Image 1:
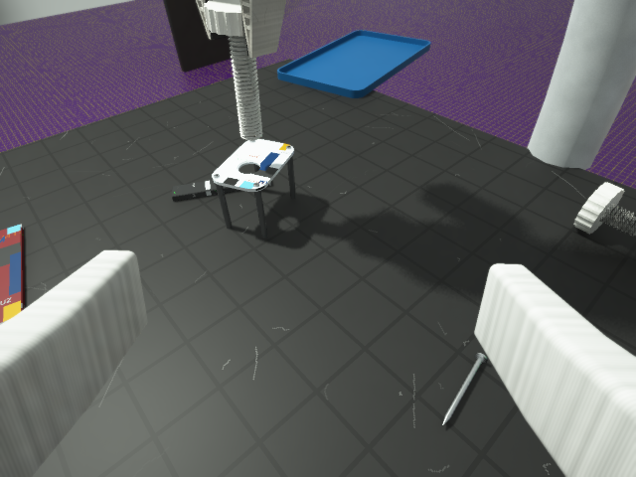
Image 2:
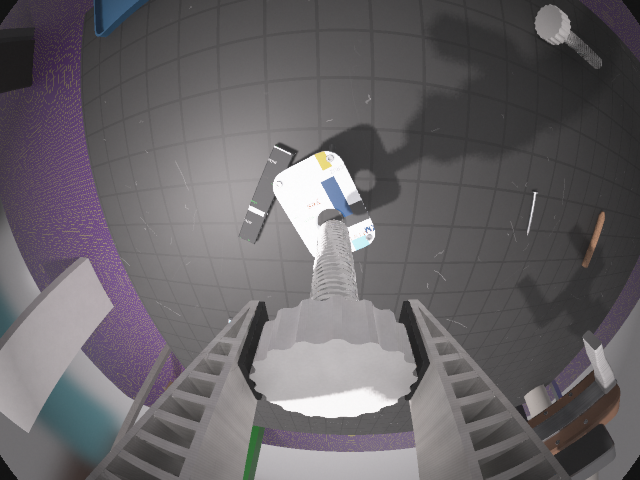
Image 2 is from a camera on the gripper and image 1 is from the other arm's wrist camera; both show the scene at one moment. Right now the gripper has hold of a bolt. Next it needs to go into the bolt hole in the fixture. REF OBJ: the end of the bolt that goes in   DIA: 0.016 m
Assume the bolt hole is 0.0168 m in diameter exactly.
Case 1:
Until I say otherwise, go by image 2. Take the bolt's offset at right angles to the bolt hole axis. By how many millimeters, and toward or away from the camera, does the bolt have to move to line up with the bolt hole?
5.3 mm away from the camera.

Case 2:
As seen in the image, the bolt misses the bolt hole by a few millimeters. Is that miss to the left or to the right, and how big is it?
To the right, 2.0 mm

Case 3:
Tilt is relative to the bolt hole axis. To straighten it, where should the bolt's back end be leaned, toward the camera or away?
It should be leaned away from the camera.

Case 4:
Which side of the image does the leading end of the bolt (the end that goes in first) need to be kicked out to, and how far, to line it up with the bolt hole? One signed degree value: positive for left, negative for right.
-2°

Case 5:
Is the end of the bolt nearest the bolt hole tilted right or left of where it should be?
left
